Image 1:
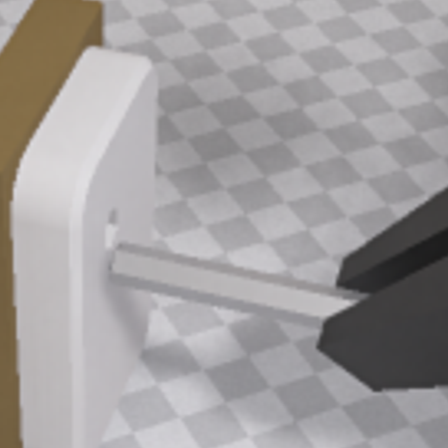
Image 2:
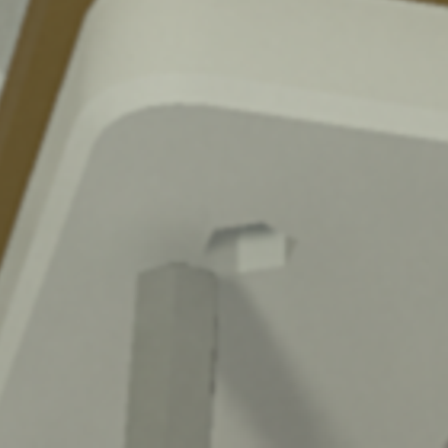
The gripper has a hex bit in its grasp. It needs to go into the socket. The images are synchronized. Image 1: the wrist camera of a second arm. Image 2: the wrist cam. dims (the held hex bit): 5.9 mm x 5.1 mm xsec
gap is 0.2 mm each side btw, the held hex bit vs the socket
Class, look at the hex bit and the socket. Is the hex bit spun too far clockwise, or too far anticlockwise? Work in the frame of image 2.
anticlockwise

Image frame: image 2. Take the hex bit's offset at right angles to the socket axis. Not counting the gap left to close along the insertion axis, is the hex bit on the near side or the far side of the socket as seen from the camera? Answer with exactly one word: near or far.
far

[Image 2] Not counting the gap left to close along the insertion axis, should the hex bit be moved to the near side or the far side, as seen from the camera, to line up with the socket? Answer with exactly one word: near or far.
near
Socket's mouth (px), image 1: (111, 229)
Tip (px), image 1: (114, 262)
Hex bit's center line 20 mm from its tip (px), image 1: (256, 292)
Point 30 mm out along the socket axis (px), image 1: (323, 274)
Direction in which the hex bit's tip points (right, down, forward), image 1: [-0.95, -0.23, 0.21]
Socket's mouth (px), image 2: (249, 247)
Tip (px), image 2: (178, 281)
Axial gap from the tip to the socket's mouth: 2 mm
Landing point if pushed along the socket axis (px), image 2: (180, 254)
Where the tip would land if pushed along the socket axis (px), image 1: (101, 259)

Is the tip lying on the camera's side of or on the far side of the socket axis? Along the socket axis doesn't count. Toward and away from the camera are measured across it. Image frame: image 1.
Camera's side

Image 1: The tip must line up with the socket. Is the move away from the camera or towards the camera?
Away
